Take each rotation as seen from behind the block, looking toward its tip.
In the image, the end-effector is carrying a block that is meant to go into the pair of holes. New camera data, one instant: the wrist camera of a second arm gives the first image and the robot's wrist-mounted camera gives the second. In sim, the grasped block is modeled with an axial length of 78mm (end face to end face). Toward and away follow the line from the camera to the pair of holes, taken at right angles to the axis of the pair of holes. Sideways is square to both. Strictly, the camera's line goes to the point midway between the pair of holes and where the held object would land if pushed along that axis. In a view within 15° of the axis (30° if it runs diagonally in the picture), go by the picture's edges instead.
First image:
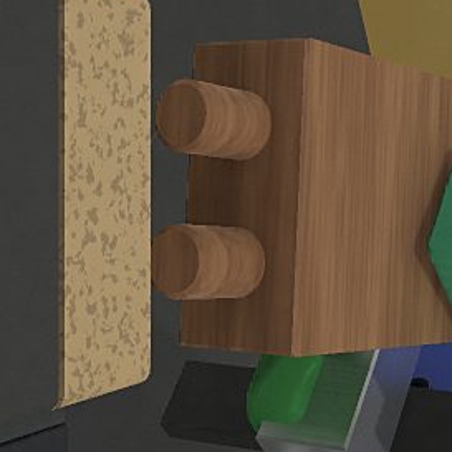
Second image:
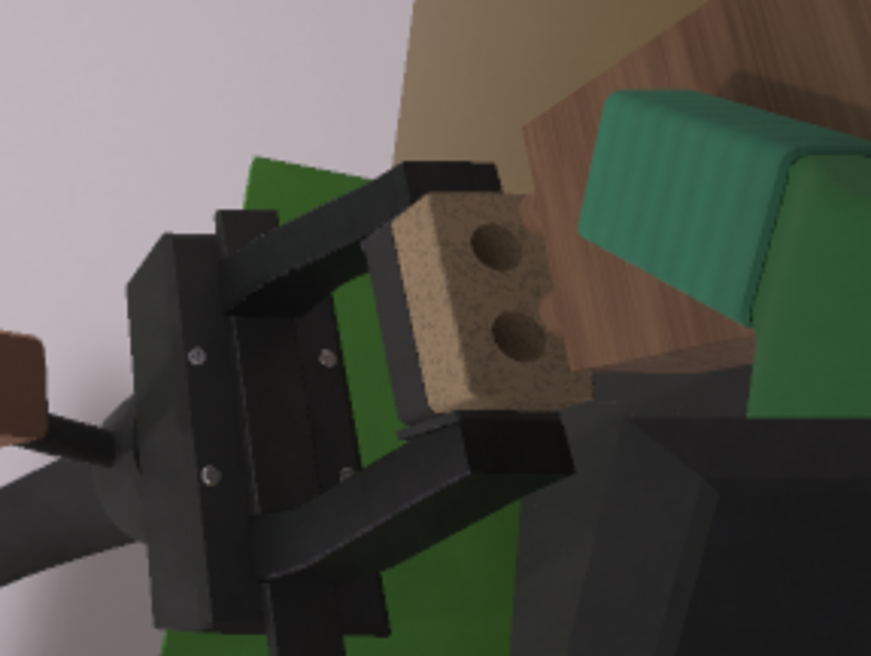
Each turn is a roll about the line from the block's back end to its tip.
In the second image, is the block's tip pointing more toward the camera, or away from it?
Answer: away
